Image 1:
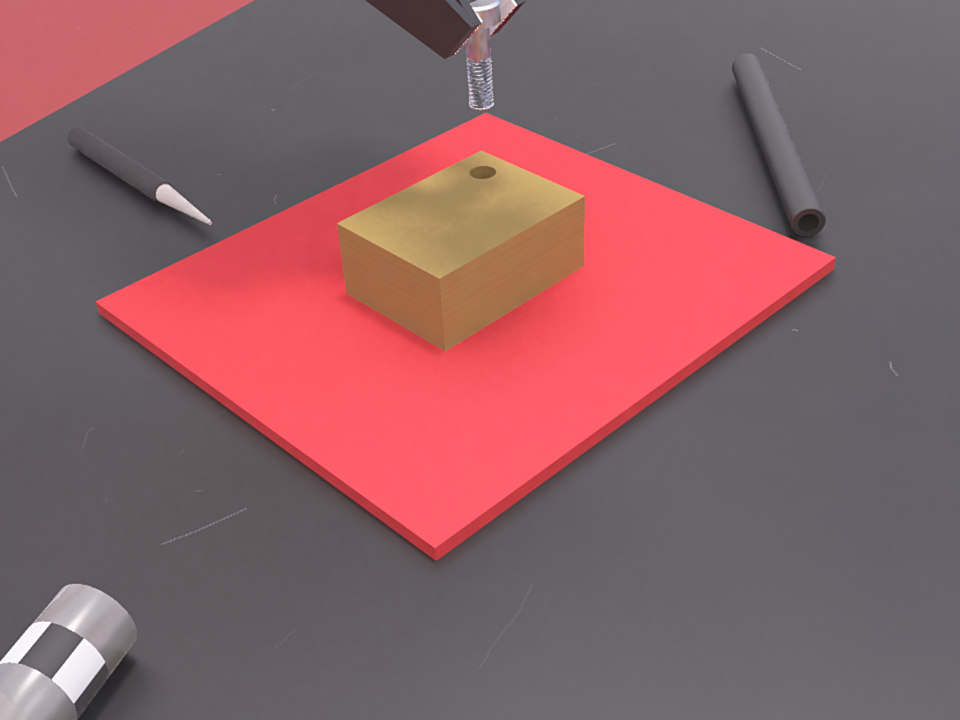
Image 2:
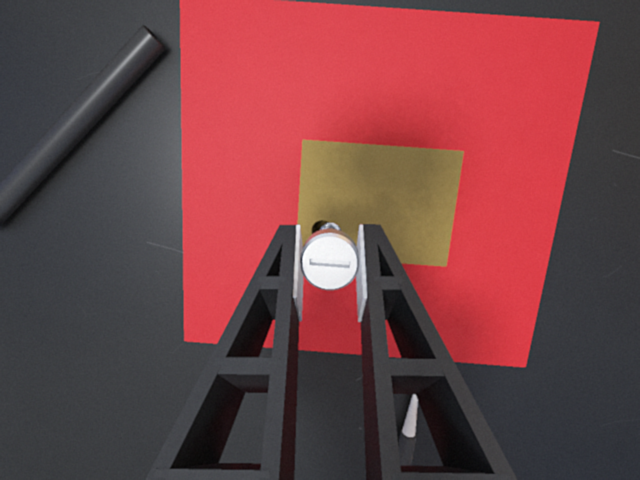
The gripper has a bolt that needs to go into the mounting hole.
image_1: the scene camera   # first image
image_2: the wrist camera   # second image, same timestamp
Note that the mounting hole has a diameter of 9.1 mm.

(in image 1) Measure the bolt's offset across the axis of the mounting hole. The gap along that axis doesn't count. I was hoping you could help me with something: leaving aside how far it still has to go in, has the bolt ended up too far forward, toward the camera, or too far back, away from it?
forward
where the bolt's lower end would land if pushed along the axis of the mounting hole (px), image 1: (485, 180)
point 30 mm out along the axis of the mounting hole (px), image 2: (320, 247)
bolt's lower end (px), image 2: (330, 233)
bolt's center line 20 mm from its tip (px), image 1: (478, 45)
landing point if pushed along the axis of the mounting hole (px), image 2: (330, 221)
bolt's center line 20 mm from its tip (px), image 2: (330, 248)
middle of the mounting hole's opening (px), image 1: (482, 172)
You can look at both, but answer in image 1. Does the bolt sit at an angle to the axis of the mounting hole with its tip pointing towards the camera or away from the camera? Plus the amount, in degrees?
1 degree towards
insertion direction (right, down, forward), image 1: [0.04, 0.79, 0.61]
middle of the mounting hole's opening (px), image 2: (322, 230)
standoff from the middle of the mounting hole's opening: 27.2 mm
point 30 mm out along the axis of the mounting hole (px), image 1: (478, 90)
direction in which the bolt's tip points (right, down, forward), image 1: [0.05, 0.80, 0.59]
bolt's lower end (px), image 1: (481, 105)
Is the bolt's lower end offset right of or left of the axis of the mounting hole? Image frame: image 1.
right
